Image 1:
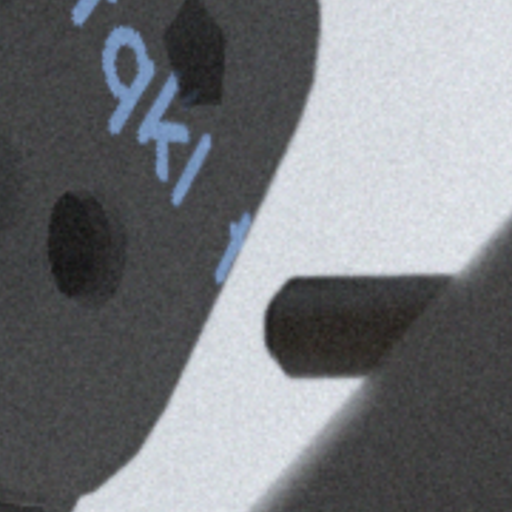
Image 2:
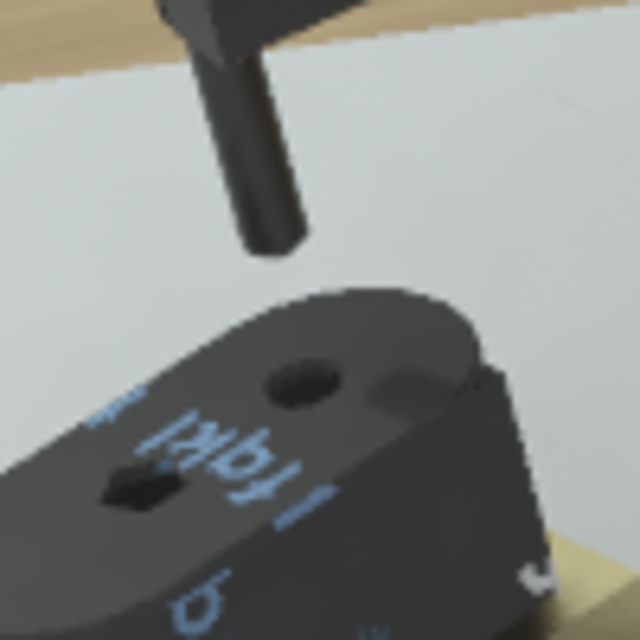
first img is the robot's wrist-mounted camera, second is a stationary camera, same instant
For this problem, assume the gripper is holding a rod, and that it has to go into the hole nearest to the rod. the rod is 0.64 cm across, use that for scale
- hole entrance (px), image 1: [89, 244]
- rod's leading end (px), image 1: [279, 327]
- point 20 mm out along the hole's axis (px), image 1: [413, 238]
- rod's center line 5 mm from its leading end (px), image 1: [360, 326]
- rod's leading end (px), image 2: [278, 246]
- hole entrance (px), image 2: [304, 382]
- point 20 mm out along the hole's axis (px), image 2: [254, 199]
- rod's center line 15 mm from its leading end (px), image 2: [239, 108]
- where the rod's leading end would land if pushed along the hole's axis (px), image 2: [306, 350]
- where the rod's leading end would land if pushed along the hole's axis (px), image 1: [94, 330]

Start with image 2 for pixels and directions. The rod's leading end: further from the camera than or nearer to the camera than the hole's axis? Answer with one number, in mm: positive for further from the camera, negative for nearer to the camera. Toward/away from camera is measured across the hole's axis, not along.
5.3
